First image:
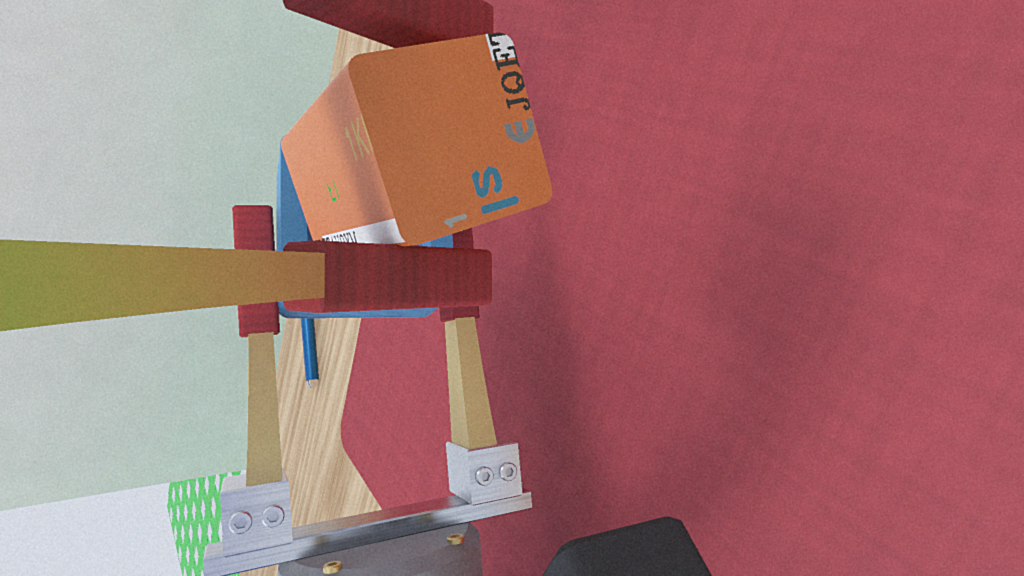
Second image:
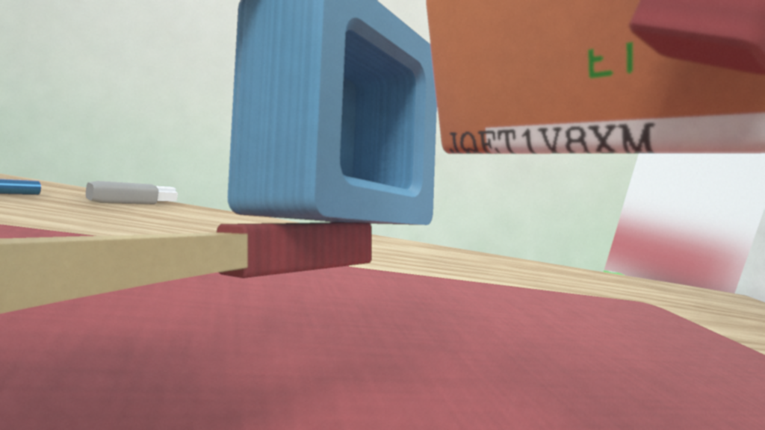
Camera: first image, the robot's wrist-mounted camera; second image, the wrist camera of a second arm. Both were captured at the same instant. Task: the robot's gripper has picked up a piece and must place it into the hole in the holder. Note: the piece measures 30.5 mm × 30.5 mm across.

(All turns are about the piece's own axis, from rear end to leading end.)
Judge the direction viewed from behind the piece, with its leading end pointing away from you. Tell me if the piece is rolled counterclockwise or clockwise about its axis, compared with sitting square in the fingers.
counterclockwise
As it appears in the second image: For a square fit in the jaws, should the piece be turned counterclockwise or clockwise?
clockwise
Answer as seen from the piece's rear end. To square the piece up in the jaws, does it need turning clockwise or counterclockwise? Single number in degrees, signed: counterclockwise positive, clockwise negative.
-19
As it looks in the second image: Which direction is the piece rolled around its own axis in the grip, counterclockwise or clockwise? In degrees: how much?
counterclockwise, 19°
